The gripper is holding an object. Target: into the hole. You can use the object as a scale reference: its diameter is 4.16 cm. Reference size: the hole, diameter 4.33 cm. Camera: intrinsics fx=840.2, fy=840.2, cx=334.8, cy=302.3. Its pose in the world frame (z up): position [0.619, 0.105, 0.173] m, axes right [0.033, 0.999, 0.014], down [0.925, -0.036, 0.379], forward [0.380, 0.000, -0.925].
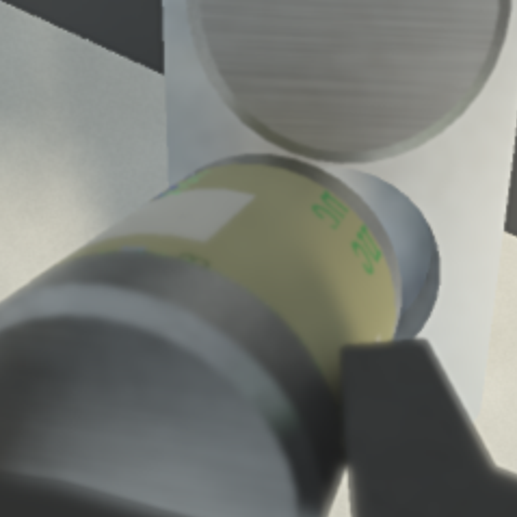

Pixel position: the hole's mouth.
(329, 276)
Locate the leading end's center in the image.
(273, 280)
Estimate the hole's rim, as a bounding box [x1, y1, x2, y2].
[219, 167, 440, 375]
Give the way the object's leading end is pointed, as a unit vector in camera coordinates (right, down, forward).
[0.21, -0.39, 0.90]
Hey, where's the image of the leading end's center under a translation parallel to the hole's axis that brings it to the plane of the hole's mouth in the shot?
(281, 227)
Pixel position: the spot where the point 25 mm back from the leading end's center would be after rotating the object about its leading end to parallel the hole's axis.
(262, 348)
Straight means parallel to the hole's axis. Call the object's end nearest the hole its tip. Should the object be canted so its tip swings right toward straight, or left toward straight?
Left
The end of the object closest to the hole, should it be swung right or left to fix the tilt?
It should be swung left.
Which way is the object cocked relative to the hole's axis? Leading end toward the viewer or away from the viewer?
toward
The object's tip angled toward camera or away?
toward
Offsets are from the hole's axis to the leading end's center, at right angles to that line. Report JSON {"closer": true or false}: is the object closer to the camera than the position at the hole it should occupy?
{"closer": true}
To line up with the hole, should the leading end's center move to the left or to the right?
right
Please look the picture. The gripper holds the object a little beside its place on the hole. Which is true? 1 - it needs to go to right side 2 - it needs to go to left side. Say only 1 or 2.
1
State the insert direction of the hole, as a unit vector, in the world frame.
[0.00, 0.00, -1.00]
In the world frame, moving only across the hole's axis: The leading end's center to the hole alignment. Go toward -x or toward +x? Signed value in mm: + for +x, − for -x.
10.4
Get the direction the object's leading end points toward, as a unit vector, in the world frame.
[-0.01, 0.23, -0.97]
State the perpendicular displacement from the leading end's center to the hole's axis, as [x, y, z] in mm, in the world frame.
[10.4, 8.8, 0.0]
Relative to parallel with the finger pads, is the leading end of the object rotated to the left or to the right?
right
